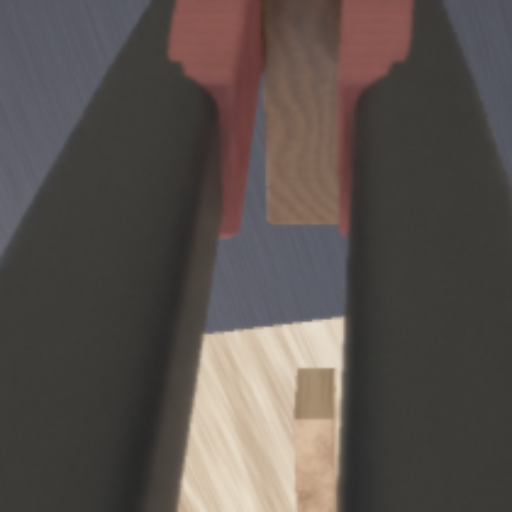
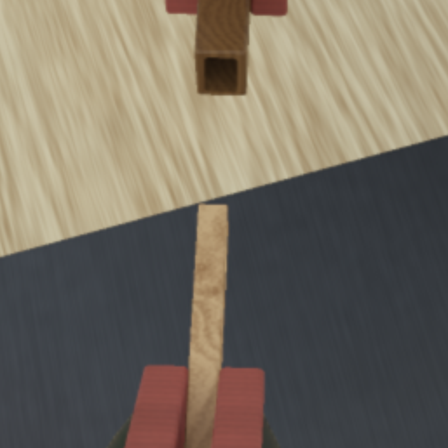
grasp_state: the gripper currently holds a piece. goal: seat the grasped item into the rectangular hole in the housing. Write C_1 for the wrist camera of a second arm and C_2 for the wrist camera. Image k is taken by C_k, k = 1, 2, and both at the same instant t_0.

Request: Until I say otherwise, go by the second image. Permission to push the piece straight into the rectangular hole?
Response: Yes. It's lined up and straight, so push it straight in.
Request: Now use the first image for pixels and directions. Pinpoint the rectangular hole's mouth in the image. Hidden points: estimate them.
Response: (310, 191)
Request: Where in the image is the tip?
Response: (315, 393)
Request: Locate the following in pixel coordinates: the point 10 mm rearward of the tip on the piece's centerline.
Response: (316, 464)
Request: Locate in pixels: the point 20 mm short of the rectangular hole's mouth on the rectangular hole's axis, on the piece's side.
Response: (313, 345)
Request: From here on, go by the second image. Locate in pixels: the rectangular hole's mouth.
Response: (221, 75)
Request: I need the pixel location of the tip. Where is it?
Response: (213, 218)
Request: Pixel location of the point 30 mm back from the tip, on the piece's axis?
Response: (203, 400)
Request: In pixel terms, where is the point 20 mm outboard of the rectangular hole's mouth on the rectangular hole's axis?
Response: (215, 181)
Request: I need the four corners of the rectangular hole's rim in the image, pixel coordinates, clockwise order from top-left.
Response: (203, 57), (237, 58), (238, 92), (205, 91)
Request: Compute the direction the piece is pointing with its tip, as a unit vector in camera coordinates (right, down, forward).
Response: [0.05, -0.90, 0.43]
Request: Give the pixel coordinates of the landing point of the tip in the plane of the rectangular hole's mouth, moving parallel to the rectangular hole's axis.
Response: (221, 75)
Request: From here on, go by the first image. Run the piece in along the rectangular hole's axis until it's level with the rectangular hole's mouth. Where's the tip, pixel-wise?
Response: (310, 191)
